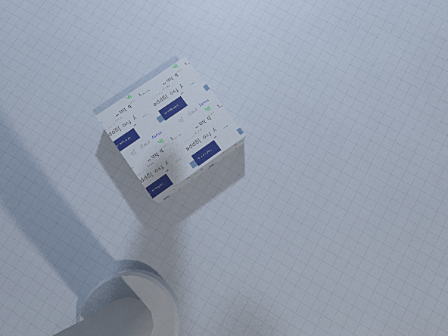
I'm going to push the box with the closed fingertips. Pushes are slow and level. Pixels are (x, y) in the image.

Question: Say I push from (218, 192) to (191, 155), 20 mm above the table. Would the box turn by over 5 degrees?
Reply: No.
